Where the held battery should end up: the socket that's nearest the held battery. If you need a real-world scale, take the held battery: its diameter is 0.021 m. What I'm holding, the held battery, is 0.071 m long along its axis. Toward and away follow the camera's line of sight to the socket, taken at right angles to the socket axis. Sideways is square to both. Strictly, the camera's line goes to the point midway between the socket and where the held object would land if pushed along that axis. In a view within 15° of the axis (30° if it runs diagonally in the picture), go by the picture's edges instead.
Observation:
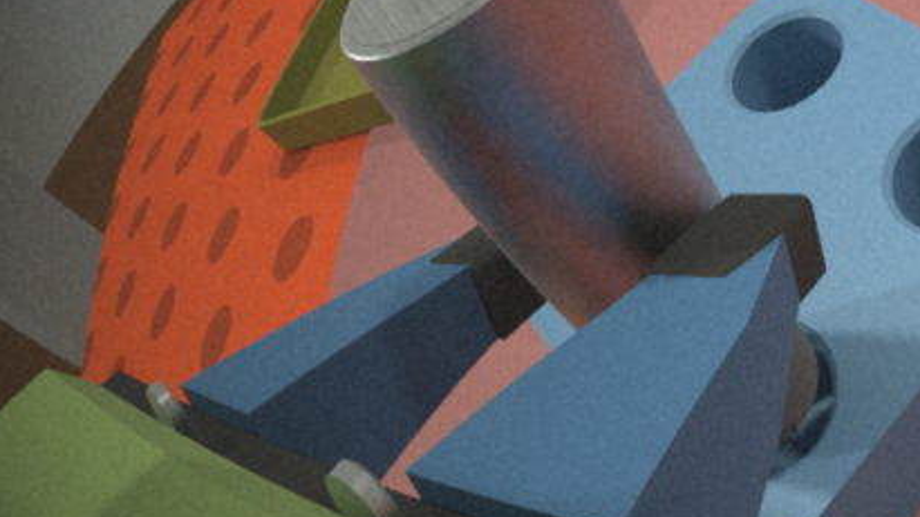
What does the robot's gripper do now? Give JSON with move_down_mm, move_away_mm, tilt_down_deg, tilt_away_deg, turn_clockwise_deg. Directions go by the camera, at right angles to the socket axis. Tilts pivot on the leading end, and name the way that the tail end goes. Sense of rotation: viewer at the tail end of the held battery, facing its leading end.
{"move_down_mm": 0.1, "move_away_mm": 0.0, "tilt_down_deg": 8, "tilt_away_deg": 3, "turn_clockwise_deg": 0}
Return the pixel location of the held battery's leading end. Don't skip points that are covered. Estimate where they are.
[745, 386]
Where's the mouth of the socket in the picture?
[759, 397]
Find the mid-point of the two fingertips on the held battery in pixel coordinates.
[653, 231]
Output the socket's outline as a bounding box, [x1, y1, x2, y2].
[694, 324, 830, 474]
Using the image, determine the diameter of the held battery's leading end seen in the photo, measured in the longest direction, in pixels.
154 px
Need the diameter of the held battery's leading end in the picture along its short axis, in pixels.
131 px
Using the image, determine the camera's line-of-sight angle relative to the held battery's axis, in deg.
34 degrees
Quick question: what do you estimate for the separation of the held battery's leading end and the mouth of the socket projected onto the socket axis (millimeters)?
4 mm
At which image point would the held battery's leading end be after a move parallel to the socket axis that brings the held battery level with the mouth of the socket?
[760, 396]
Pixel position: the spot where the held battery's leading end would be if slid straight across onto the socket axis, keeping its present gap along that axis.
[744, 386]
